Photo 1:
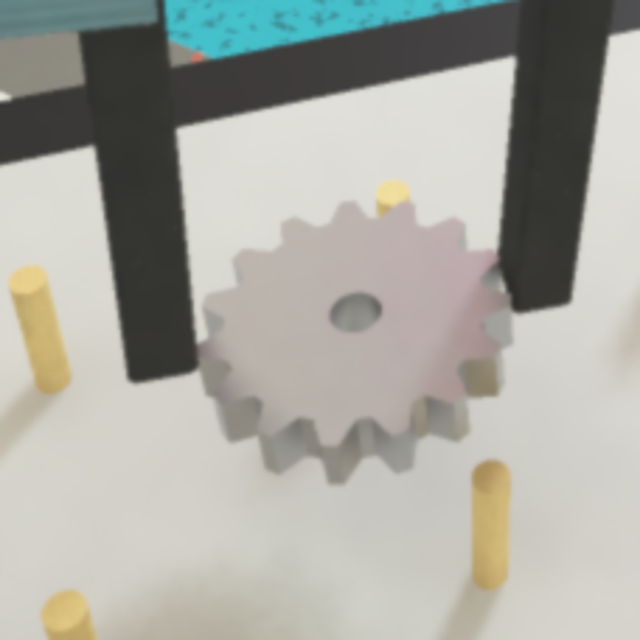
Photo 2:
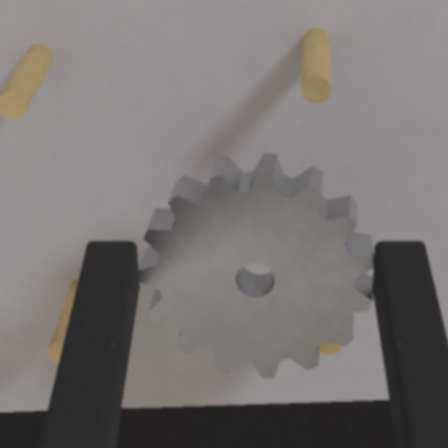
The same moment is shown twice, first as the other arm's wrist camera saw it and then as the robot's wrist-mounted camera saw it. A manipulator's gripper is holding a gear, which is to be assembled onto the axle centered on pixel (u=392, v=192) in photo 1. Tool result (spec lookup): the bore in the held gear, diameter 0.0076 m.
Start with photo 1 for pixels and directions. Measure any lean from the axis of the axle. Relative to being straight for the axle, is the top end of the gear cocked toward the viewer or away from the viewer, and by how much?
Away from the viewer, 2°
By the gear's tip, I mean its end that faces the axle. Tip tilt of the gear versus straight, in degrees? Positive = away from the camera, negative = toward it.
-2°
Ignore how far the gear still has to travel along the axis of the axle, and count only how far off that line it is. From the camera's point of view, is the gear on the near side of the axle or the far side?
The near side.
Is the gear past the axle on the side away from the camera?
No
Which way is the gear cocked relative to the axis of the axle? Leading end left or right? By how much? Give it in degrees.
3° right
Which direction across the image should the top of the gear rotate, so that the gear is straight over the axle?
Right
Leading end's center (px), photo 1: (361, 351)
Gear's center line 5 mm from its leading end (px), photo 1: (358, 330)
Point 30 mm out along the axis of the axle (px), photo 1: (386, 63)
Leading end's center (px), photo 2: (259, 257)
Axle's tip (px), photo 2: (316, 89)
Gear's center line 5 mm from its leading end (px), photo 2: (256, 270)
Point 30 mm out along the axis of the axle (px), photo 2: (316, 160)
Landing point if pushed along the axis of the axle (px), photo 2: (260, 247)
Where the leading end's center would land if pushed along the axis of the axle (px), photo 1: (362, 368)
